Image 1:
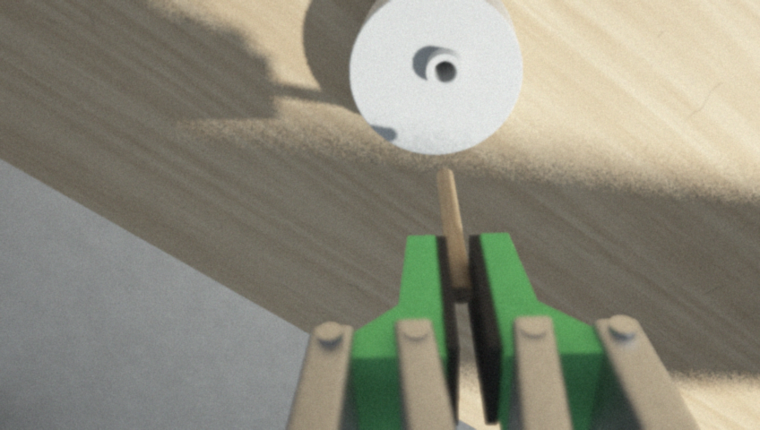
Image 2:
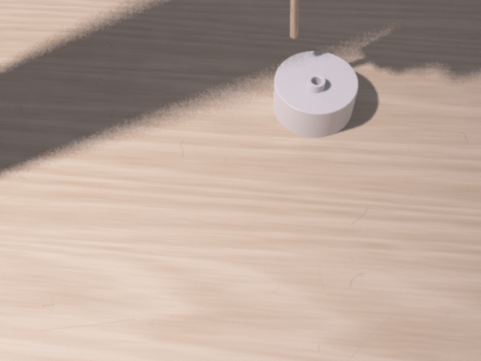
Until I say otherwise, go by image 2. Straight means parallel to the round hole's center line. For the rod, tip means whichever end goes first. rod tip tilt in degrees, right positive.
3
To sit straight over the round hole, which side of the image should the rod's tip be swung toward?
Left
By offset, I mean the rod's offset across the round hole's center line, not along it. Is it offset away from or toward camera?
Away
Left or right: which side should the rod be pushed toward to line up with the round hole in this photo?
right
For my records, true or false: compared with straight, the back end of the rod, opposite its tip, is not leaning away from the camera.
True
